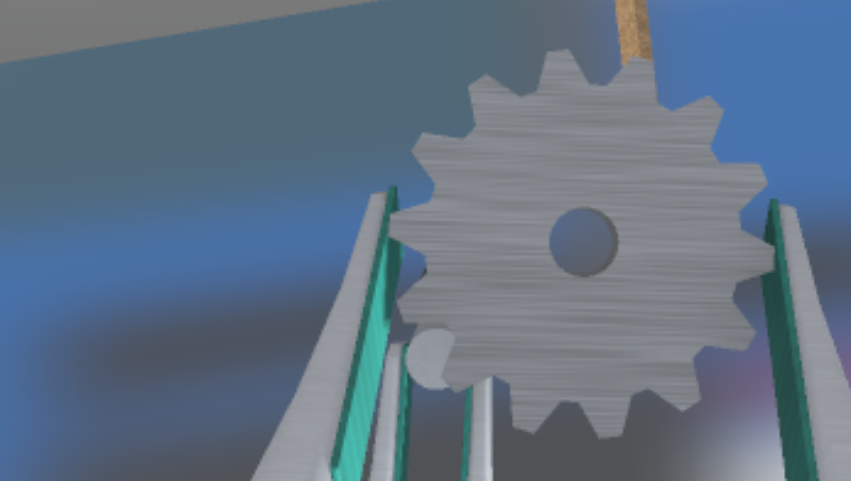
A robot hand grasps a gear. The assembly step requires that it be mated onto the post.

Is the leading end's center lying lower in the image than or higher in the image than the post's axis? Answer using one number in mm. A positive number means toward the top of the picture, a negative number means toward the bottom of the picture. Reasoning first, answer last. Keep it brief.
Leading end at (580, 241), post at (436, 359)
Gap along the axis ≈ 3.8 mm
Pushed straight on, it lands at (578, 239)
Its miss has a component of 118.5 px toward the top of the picture
Scale that way ≈ 7.89 px/mm
Offset = 118.5 / 7.89 = 15.0 mm
Final answer: +15.0
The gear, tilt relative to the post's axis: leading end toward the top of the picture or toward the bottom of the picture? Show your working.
Leading end at (580, 241)
10 mm back along its center line: (583, 242)
If it were straight, that would be at (585, 250)
The difference has a component of 7.9 px toward the top of the picture
At about 8.67 px/mm, that's 7.9 / 8.67 = 0.9 mm
Its tail end leans asin(0.9 / 10) = 5° that way, so its leading end points toward the bottom of the picture
Final answer: down
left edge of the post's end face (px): (405, 359)
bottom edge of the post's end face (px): (436, 389)
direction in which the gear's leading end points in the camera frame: [-0.05, 0.06, 1.00]
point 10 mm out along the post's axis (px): (431, 375)
